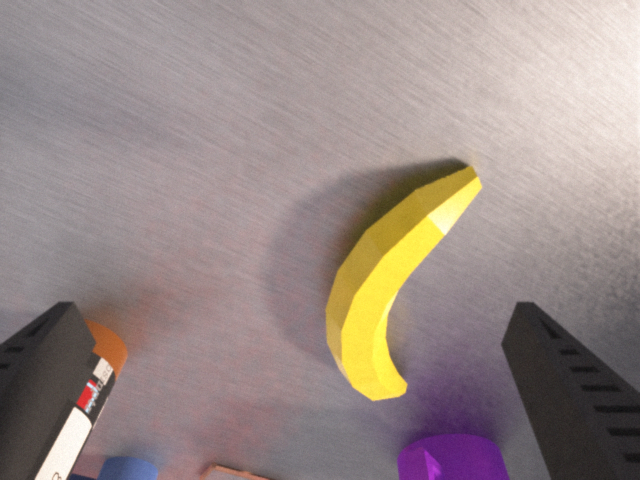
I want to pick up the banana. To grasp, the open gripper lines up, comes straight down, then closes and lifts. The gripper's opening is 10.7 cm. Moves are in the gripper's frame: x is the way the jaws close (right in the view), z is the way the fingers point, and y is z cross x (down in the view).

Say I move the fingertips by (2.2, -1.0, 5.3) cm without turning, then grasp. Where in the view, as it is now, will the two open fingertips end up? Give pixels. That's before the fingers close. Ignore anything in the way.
(212, 186) and (527, 183)

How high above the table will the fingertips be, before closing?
1.3 cm

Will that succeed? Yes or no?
No

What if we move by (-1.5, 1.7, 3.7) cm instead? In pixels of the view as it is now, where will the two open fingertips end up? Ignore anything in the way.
(112, 274) and (414, 274)

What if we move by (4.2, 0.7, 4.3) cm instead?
(272, 242) and (586, 241)

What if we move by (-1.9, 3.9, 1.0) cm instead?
(86, 377) and (407, 379)

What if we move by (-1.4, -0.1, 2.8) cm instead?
(85, 252) and (430, 250)

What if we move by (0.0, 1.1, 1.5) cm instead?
(122, 309) and (481, 309)

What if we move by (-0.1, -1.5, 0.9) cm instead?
(76, 255) and (507, 254)

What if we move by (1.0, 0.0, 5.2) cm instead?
(183, 212) and (485, 210)
